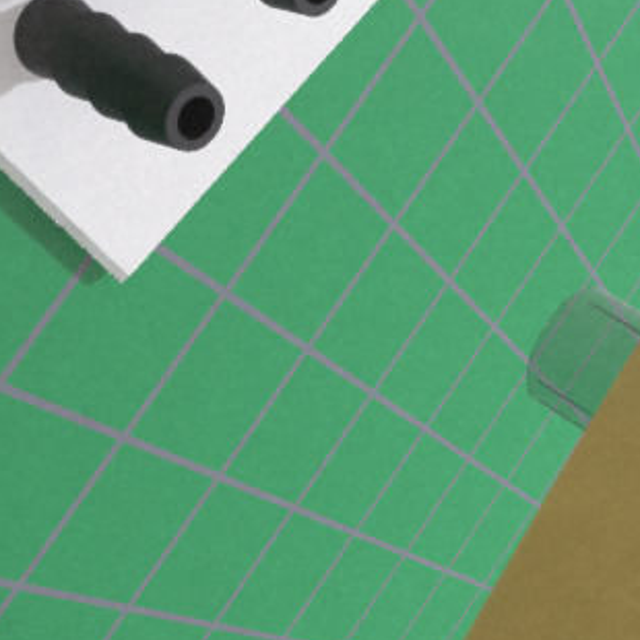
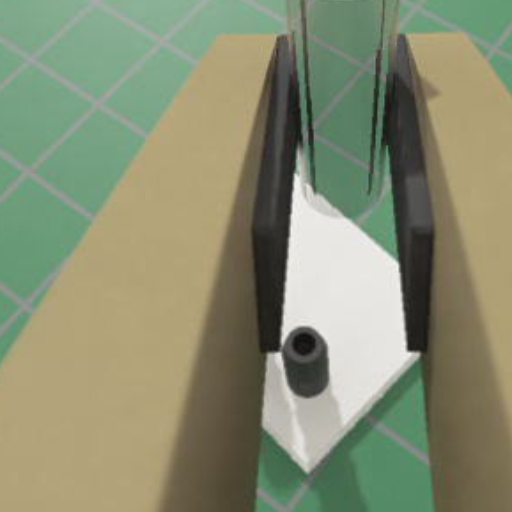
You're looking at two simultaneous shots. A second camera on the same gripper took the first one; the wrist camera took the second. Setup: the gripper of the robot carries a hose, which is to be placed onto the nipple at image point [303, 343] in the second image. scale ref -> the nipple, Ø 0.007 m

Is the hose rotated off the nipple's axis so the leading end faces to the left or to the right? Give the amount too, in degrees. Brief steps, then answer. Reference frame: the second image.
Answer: Leading end at [341, 182]
30 mm back along its center line: [342, 27]
If it were straight, that would be at [340, 22]
The difference has a component of 1.6 px to the right
At about 11.03 px/mm, that's 1.6 / 11.03 = 0.1 mm
Its back end leans asin(0.1 / 30) = 0° that way
=> 0 deg
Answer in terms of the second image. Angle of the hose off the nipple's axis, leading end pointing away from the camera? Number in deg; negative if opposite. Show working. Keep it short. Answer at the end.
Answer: Leading end at [341, 182]
30 mm back along its center line: [342, 27]
If it were straight, that would be at [340, 22]
The difference has a component of 5.7 px nearer to the camera
At about 8.64 px/mm, that's 5.7 / 8.64 = 0.7 mm
Its back end leans asin(0.7 / 30) = 1° that way, so its leading end points further from the camera
=> 1
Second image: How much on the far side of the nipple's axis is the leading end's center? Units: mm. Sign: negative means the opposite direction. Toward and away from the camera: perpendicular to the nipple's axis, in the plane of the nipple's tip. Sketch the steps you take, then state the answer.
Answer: The second image: leading end at [341, 182], nipple at [303, 343]
The first image: leading end at [565, 342], nipple at [196, 118]
Let g be the gap along the axis, d the offset away from the second image's camera, and s the offset to the right in the second image
s ≈ 6.1 mm
In the second image it looks 18.1 mm out along the axis: 0.32 g + 0.94 d - 0.07 s = 18.1
In the first image it looks 29.7 mm out along the axis: 0.75 g + 0.57 d + 0.34 s = 29.7
Solving: g = 29.5 mm, d = 9.7 mm
=> 9.7
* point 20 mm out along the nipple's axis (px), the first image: [401, 239]
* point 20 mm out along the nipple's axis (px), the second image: [297, 290]
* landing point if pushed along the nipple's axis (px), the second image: [342, 279]
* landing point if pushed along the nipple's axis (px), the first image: [280, 173]
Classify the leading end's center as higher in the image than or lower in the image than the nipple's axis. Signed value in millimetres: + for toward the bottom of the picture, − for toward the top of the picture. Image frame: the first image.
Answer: 0.4
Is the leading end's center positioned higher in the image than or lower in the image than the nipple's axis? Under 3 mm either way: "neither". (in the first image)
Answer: neither
